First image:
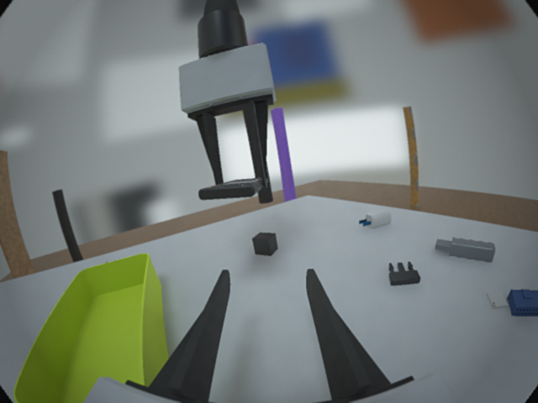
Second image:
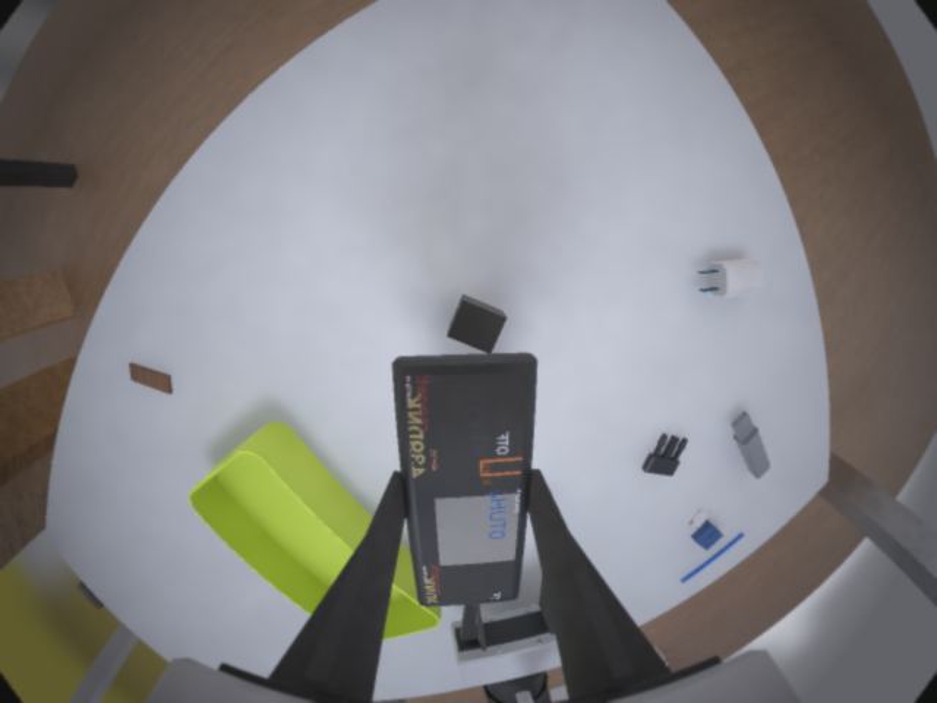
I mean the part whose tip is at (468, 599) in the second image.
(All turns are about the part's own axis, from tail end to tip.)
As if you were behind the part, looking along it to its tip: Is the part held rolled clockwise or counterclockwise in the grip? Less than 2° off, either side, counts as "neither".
Counterclockwise
